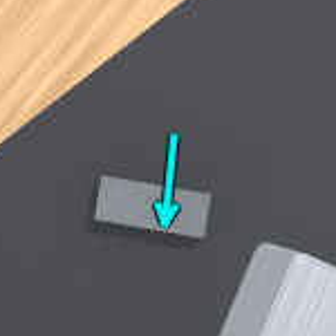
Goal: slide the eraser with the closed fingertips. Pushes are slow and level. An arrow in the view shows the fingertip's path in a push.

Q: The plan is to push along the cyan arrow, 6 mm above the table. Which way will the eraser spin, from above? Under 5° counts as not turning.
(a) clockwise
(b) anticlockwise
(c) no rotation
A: a
